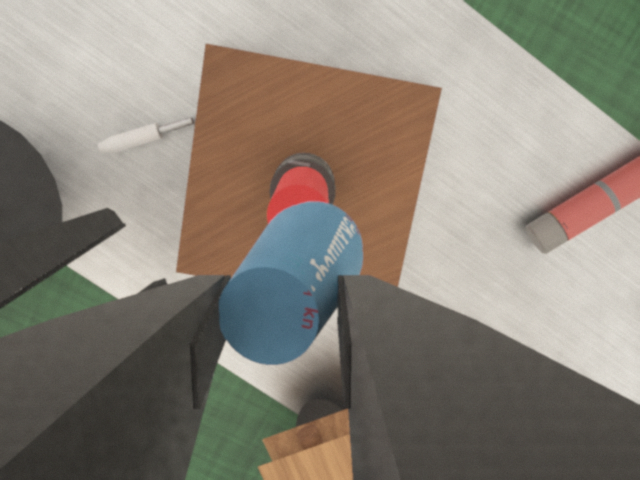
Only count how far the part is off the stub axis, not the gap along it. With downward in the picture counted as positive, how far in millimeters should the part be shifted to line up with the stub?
-3 mm
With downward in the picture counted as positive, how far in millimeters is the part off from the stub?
+3 mm
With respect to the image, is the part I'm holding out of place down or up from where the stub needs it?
down
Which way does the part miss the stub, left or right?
right
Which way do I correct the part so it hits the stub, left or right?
left
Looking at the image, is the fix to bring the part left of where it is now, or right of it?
The fix is to bring it left.
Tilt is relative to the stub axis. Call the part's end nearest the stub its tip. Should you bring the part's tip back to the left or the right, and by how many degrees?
The left, 9°
